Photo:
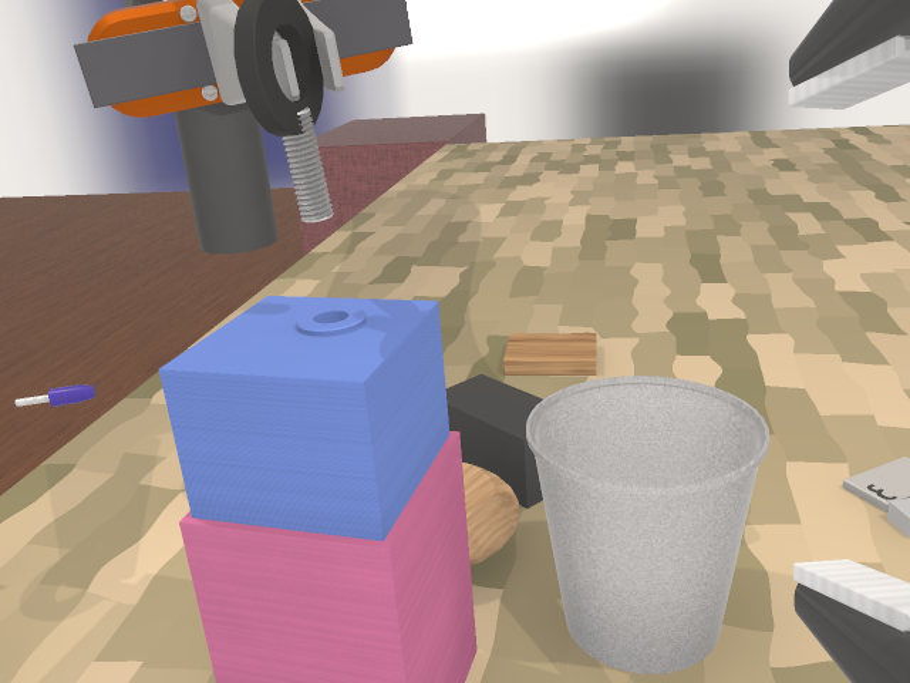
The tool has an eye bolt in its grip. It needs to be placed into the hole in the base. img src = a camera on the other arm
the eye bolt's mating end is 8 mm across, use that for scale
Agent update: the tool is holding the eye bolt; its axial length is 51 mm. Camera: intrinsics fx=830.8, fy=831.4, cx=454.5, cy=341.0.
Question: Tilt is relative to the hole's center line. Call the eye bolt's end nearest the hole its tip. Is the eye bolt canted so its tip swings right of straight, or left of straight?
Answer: Right
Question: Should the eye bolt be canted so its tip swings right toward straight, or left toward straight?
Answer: Left
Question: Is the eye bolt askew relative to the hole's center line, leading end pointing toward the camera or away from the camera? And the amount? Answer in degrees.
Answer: away, 3°
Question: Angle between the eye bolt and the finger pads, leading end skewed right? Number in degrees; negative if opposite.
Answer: 0
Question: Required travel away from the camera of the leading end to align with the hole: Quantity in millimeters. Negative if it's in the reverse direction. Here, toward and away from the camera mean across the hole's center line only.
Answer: -6
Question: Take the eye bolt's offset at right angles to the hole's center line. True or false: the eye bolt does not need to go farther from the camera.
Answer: True
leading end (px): [317, 217]
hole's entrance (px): [331, 317]
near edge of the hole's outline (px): [331, 322]
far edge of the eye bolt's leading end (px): [317, 213]
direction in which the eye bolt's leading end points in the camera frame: [0.15, 0.89, 0.43]
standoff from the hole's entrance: 23 mm
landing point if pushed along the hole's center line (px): [330, 308]
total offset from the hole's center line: 6 mm
